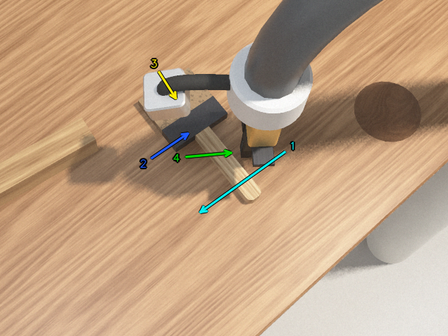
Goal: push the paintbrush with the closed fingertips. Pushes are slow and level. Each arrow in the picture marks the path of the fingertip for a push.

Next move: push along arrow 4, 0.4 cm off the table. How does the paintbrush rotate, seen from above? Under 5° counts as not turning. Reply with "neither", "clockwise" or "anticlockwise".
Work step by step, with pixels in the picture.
The push goes from [186, 156] to [230, 152].
In the picture, it goes mostly right.
The center of mass is at [196, 126].
The push's line passes below the center of mass.
Pushing right, below the center of mass, turns it counterclockwise.
Answer: anticlockwise
